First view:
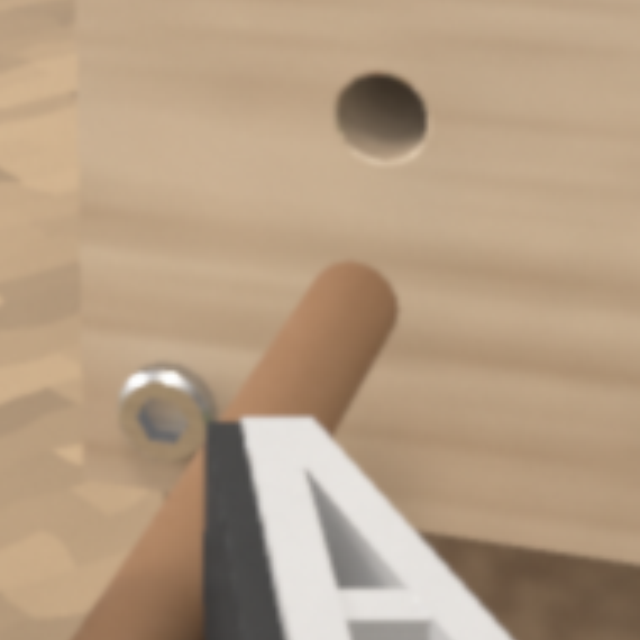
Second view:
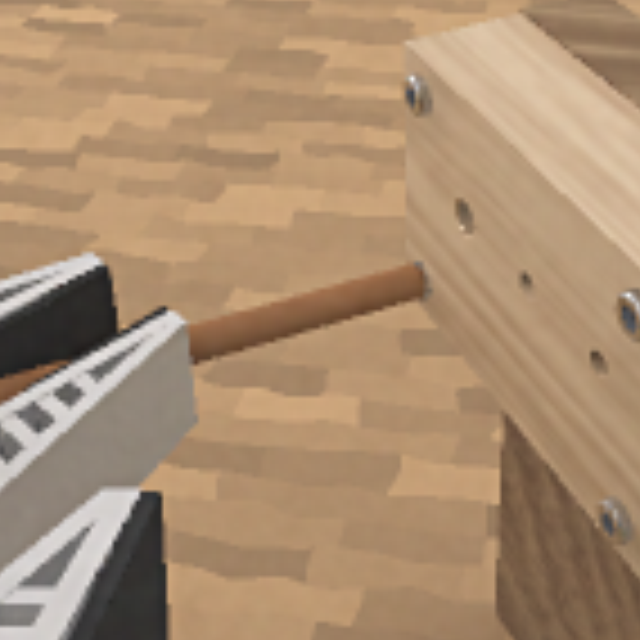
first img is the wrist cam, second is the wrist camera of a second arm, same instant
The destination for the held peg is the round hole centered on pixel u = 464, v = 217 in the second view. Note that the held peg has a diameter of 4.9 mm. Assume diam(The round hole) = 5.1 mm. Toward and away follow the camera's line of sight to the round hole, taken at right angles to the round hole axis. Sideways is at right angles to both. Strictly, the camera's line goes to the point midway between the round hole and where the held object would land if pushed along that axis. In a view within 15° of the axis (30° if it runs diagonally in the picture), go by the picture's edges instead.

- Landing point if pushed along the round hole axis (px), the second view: (463, 265)
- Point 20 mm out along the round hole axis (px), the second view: (327, 259)
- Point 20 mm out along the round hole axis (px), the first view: (299, 251)
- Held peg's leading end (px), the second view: (421, 279)
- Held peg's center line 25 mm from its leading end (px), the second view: (245, 329)
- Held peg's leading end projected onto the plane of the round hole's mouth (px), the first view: (380, 254)
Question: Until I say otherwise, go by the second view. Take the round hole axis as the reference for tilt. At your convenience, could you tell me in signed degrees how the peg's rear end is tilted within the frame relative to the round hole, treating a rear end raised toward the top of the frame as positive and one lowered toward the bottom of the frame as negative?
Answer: +2°
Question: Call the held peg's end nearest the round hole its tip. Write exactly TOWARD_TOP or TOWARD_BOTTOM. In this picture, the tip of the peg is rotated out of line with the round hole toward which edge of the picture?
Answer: TOWARD_BOTTOM
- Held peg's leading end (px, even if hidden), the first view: (356, 300)
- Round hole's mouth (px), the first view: (381, 118)
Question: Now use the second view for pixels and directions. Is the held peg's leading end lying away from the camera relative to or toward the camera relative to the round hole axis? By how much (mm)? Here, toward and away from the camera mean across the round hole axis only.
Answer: 5.2 mm away
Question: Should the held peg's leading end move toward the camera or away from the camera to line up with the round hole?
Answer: Toward
